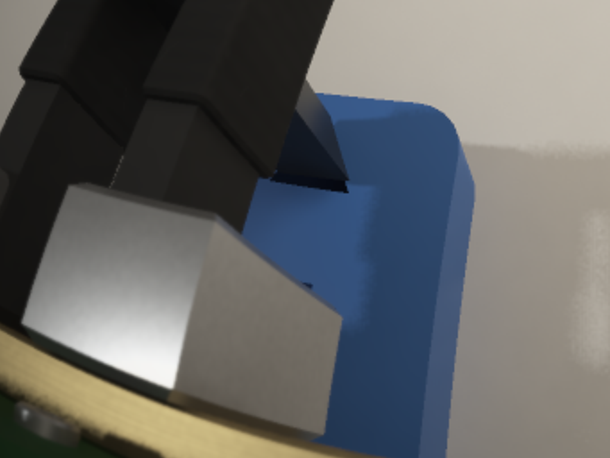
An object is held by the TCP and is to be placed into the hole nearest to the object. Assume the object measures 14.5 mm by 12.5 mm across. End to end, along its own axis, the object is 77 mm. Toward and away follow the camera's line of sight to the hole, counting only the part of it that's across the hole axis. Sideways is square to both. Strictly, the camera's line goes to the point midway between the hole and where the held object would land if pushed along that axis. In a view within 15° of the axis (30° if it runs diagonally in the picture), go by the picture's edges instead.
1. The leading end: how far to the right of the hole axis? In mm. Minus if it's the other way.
1.7
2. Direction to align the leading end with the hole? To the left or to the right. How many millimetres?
1.7 mm left
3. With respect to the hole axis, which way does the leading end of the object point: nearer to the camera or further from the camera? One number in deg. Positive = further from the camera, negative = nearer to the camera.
-3
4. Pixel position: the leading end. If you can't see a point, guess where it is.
[320, 158]
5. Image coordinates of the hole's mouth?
[313, 164]
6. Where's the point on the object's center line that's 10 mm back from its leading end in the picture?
[298, 129]
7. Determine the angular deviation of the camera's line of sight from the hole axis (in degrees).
34
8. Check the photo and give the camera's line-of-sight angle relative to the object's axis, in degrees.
37
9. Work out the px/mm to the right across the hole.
5.4
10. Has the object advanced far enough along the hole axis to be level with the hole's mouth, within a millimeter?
yes
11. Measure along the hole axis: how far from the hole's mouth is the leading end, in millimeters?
0.5 mm
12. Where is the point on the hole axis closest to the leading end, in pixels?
[313, 162]
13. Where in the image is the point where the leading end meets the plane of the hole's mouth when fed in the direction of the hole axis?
[321, 159]
